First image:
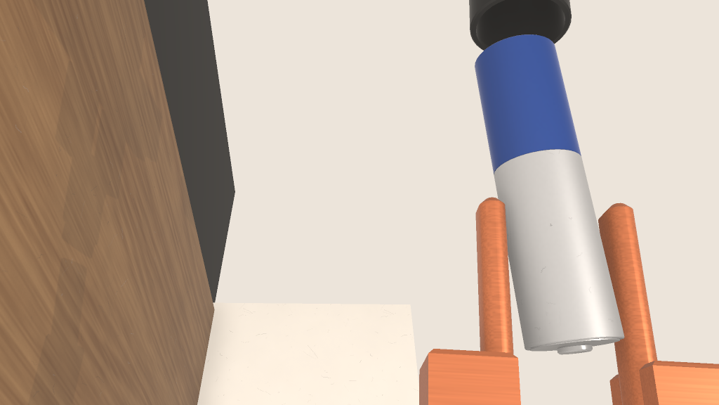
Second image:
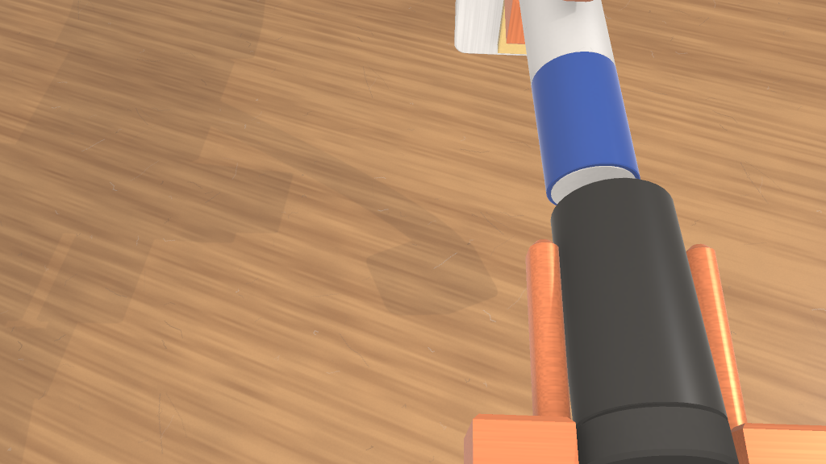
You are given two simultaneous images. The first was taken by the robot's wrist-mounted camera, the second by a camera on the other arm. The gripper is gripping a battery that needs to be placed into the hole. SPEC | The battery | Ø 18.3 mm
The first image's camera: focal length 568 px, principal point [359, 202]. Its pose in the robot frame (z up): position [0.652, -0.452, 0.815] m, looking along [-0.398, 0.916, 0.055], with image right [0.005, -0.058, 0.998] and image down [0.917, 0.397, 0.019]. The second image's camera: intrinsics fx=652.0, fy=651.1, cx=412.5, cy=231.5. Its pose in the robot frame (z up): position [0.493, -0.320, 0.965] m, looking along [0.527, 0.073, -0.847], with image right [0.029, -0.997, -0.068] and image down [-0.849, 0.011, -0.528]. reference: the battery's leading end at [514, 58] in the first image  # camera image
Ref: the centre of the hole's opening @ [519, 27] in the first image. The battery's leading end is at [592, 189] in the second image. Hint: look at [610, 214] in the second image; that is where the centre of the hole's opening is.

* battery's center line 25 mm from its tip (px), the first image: [534, 156]
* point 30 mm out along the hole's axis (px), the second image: [591, 104]
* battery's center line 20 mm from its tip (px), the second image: [578, 109]
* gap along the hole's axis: 7.0 mm
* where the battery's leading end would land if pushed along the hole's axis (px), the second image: [597, 217]
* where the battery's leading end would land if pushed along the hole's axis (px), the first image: [512, 33]
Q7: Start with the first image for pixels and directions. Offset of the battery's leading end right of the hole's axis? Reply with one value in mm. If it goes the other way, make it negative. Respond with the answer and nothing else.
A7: -1.7
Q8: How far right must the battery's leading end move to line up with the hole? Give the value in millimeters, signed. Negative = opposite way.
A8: 1.7
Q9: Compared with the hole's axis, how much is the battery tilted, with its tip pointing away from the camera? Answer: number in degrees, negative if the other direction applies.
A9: -5
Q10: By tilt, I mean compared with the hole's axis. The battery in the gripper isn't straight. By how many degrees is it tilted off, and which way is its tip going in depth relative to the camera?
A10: 5°, tip toward the camera
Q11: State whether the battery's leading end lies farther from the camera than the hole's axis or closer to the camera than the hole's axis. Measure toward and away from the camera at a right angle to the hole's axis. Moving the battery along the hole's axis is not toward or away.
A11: farther
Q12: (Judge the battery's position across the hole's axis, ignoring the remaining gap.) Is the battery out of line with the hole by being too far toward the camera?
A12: No
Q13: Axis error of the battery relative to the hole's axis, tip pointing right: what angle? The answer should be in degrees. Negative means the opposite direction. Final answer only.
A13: -7
